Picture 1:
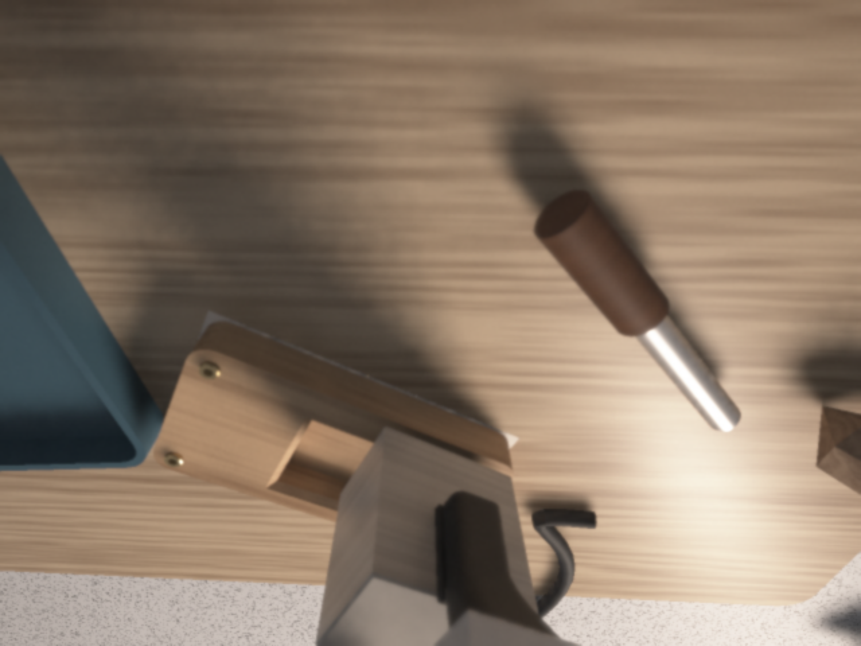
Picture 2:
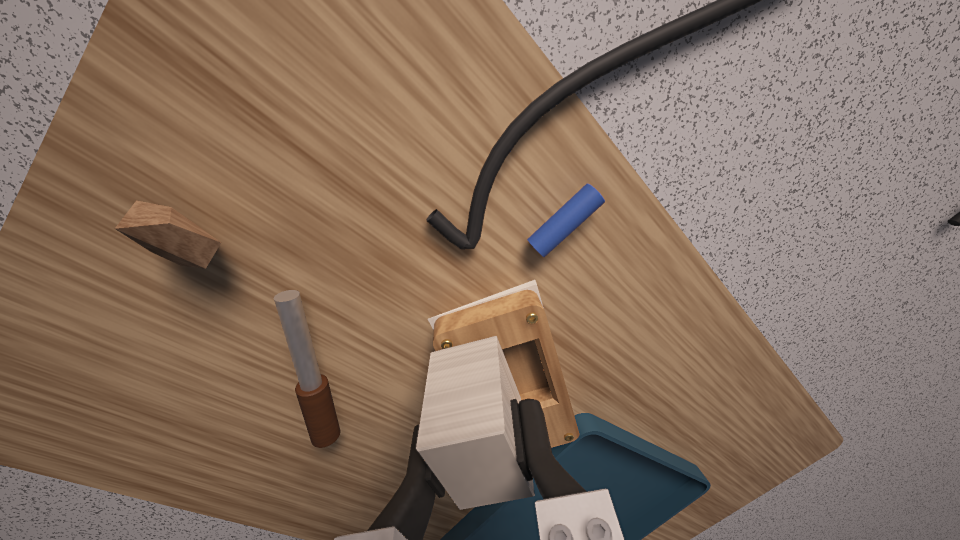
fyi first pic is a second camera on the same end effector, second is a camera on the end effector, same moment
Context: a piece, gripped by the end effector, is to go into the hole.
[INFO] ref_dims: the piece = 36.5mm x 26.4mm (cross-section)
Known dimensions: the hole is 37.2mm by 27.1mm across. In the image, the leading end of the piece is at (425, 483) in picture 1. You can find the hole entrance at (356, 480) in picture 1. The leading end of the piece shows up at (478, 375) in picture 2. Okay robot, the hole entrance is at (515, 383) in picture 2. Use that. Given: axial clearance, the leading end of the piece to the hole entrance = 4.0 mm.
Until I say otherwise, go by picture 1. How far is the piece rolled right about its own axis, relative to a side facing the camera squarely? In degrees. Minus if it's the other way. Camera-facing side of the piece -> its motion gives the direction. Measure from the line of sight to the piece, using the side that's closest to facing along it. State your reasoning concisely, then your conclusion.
Across its leading end, its midline runs from (364, 460) to (482, 504)
Square to the camera, that would run from (358, 484) to (492, 482)
So it's rolled about 29° right
Answer: 29
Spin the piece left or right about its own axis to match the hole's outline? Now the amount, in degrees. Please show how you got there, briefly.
Across its leading end, its midline runs from (364, 460) to (482, 504)
Matched to the hole, that would run from (364, 460) to (482, 504)
So it's rolled about 0°
Answer: 0°
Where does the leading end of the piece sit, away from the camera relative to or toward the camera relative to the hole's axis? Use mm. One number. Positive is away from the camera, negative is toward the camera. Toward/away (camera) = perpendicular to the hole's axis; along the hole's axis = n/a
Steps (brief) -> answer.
Picture 1: leading end at (425, 483), hole at (356, 480)
Picture 2: leading end at (478, 375), hole at (515, 383)
Let g be the gap along the axis, d the offset away from picture 1's camera, and s the offset to the right in picture 1
s ≈ 18.5 mm
In picture 1 it looks -1.3 mm out along the axis: 0.79 g + 0.61 d - 0.05 s = -1.3
In picture 2 it looks -6.0 mm out along the axis: 0.74 g - 0.33 d - 0.58 s = -6.0
Solving: g = 3.9 mm, d = -5.6 mm
Answer: -5.6
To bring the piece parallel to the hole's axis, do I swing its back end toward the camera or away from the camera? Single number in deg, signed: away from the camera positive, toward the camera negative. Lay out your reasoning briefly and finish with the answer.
Leading end at (425, 483)
30 mm back along its center line: (426, 592)
If it were straight, that would be at (423, 598)
The difference has a component of 5.6 px toward the camera
At about 2.47 px/mm, that's 5.6 / 2.47 = 2.3 mm
Its back end leans asin(2.3 / 30) = 4° that way, so its leading end points away from the camera
Answer: 4
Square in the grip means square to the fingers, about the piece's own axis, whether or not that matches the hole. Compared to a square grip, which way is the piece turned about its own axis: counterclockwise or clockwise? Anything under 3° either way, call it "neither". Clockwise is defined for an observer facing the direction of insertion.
neither
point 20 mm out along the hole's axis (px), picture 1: (345, 547)
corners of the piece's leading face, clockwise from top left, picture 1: (386, 426), (507, 475), (458, 531), (343, 490)
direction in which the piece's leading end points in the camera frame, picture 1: [-0.02, -0.51, 0.86]
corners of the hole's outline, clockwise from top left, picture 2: (472, 362), (535, 343), (554, 401), (497, 418)
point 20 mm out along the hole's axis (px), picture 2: (524, 423)
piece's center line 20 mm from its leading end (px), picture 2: (478, 418)
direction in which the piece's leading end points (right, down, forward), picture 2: [-0.02, -0.51, 0.86]
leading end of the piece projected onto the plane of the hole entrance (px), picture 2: (477, 368)
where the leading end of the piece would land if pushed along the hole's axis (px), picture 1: (425, 471)
